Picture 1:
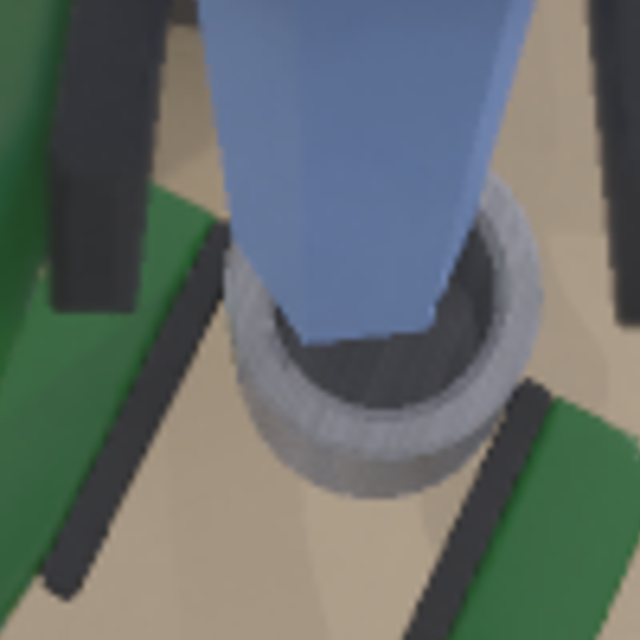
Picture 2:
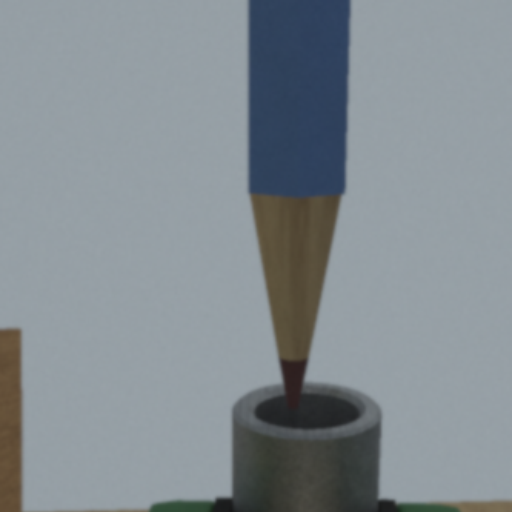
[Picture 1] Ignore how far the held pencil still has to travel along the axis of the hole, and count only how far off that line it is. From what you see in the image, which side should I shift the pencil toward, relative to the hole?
The right

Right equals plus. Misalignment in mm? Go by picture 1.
-1.7 mm
